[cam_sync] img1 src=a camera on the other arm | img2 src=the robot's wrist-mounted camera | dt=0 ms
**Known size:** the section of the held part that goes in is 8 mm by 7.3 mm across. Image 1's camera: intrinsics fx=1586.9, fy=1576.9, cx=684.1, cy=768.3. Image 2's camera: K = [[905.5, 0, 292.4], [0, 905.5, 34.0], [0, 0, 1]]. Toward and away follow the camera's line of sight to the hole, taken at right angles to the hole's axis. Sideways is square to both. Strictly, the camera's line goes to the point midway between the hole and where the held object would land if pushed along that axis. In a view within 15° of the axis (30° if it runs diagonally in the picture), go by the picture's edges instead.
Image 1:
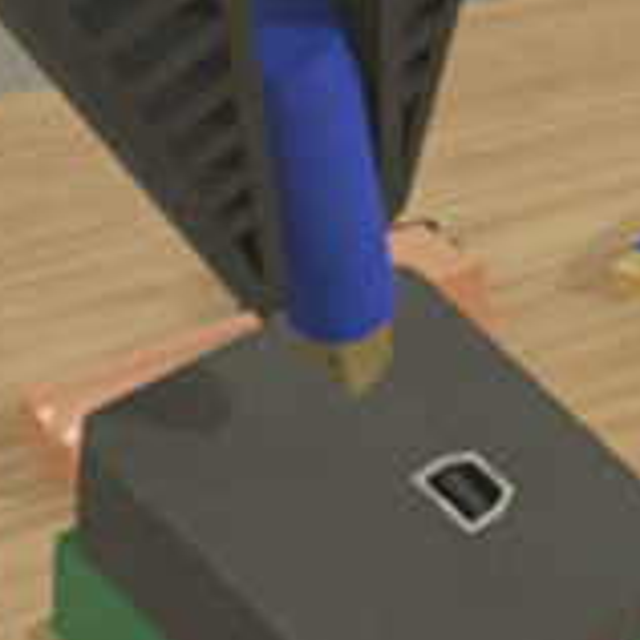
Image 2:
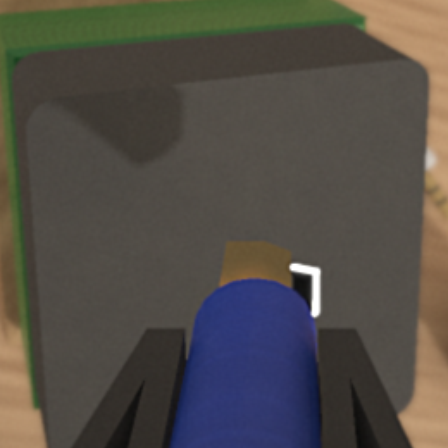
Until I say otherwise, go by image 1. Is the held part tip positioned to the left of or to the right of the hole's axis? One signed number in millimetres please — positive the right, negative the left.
-17
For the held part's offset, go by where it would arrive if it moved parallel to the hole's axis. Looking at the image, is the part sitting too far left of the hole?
Yes
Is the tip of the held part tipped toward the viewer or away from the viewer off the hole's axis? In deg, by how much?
away, 17 degrees
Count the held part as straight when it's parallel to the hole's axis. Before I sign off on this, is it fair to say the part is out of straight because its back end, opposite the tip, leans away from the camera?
No
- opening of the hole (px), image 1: x=467, y=488
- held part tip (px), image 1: x=352, y=356
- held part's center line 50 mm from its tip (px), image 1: x=271, y=35
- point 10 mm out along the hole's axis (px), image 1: x=487, y=435
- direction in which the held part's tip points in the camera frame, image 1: [-0.07, 0.27, 0.96]
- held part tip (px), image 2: x=259, y=272
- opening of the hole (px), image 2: x=287, y=298
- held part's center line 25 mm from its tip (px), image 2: x=248, y=411
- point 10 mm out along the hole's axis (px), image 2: x=315, y=337
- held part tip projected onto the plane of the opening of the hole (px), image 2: x=220, y=215
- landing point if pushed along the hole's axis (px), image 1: x=330, y=444
